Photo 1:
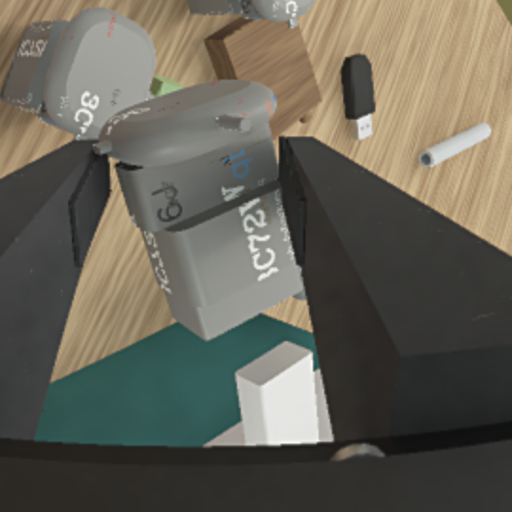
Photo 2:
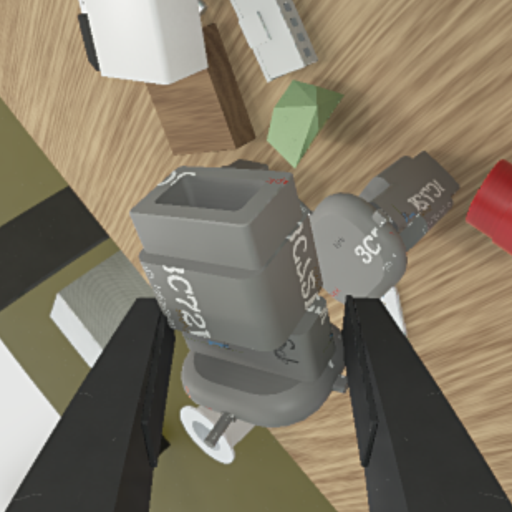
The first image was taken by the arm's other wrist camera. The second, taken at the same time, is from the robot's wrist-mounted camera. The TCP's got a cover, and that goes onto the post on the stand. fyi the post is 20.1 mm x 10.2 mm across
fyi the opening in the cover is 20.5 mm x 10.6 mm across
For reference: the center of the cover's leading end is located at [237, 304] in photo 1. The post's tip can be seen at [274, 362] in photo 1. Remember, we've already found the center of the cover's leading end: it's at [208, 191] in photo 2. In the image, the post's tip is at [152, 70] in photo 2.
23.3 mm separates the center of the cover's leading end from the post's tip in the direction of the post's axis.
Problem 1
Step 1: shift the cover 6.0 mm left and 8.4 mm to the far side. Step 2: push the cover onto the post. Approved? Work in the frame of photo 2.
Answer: Not yet. Tilt the cover's tail end 7 deg left, pivoting on its leading end. Roll it 11 deg counterclockwise, as seen from its tail end. Then make that move, and push it straight on.

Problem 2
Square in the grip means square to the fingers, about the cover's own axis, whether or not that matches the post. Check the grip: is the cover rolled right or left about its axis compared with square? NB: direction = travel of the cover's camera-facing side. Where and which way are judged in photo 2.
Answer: Left
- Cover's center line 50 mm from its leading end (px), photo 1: [183, 108]
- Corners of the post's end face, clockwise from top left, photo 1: [233, 373], [285, 340], [313, 351], [260, 386]
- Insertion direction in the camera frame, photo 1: [0.12, 0.97, 0.19]
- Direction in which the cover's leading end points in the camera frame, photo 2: [-0.23, -0.71, -0.67]
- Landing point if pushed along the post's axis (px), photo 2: [188, 76]
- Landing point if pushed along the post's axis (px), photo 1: [247, 381]
